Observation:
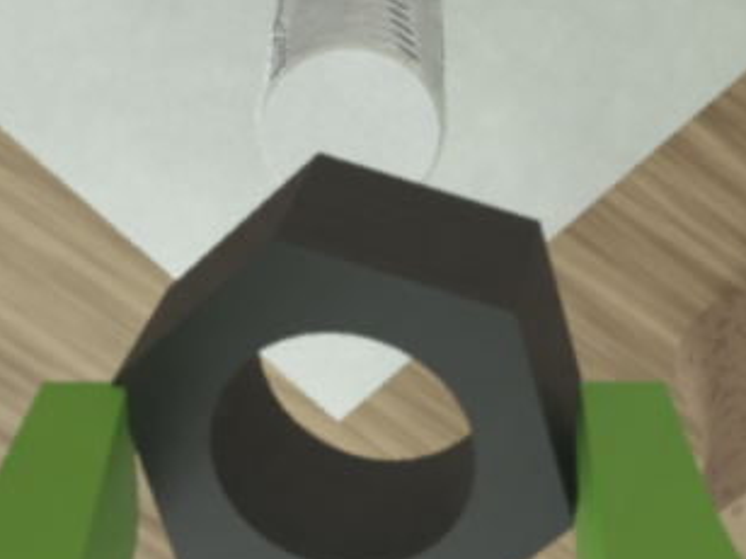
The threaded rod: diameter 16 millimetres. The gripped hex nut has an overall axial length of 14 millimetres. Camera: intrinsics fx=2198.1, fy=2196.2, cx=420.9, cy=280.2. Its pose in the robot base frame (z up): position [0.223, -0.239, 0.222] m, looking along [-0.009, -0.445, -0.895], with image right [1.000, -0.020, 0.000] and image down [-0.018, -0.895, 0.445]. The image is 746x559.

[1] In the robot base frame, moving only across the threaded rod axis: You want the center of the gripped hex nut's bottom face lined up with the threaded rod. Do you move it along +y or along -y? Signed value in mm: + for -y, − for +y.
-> 0.0
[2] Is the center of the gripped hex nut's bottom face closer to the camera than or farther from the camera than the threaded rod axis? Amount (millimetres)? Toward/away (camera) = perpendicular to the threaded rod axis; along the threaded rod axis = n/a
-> closer, 0.3 mm
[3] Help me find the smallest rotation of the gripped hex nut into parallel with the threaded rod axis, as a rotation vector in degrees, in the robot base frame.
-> [1, 9, 0]
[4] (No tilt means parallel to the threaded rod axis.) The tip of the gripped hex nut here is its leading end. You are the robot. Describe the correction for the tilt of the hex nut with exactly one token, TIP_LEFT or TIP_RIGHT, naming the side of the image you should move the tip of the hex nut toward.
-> TIP_LEFT
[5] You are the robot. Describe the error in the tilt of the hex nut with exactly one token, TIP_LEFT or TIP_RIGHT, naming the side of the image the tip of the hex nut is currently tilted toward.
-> TIP_RIGHT
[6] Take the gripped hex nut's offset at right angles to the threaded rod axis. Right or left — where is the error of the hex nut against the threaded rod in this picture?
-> Right
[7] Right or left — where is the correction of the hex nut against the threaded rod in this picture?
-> Left
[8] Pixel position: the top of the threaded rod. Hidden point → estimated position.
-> (351, 132)
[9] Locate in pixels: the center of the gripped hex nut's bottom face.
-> (380, 351)
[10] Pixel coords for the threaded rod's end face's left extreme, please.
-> (262, 127)
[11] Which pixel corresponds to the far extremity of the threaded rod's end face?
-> (346, 212)
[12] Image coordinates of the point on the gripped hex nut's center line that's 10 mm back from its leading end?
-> (352, 425)
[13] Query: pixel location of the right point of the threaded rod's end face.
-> (438, 137)
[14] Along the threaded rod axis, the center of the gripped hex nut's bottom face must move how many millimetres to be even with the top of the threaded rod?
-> 38.2 mm
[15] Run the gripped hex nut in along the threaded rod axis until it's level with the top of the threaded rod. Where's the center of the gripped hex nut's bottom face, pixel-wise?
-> (388, 131)
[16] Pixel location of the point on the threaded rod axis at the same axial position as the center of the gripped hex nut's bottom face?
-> (334, 353)
